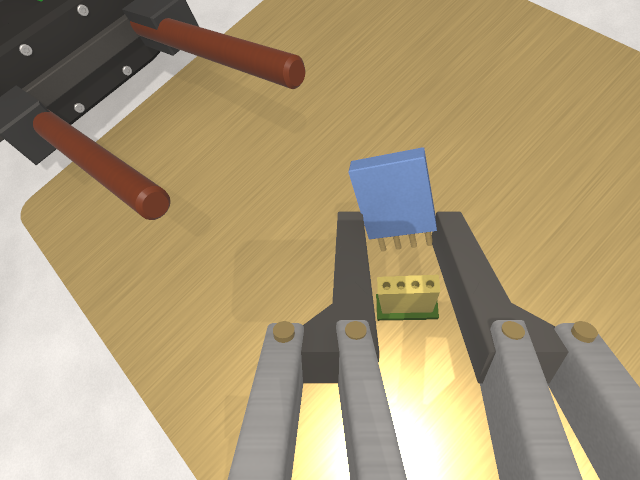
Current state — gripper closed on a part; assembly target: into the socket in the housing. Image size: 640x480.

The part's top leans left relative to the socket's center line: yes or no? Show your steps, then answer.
Lower end at (406, 246)
30 mm back along its center line: (387, 168)
If it were straight, that would be at (407, 207)
The difference has a component of 22.7 px left
At about 3.7 px/mm, that's 22.7 / 3.7 = 6.1 mm
Its top leans asin(6.1 / 30) = 12° that way, so its lower end points right
Answer: yes
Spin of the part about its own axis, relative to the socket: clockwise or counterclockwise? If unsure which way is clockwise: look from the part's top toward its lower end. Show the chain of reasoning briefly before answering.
Across its lower end, its midline runs from (381, 249) to (432, 243)
Matched to the socket, that would run from (380, 250) to (432, 243)
So it's rolled about 2° clockwise
Answer: clockwise
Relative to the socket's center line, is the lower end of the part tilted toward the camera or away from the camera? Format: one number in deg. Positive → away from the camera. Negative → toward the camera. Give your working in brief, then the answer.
If it were straight, the part would be seen about 20° from end-on
It's seen about 50° from end-on
Its top leans 50 - 20 = 30° away from the camera, so its lower end points toward the camera
Answer: -30
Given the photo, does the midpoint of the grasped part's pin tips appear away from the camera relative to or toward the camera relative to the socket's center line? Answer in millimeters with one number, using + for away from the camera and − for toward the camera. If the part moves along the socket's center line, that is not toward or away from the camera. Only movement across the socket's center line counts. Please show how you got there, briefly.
Lower end at (406, 246), socket at (408, 284)
Gap along the axis ≈ 14.0 mm
Pushed straight in, it lands at (405, 260)
Its miss has a component of 24.2 px away from the camera
Scale that way ≈ 2.68 px/mm
Offset = 24.2 / 2.68 = 9.0 mm
Answer: 9.0
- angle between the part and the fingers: 90°
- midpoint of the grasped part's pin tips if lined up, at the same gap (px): (408, 273)
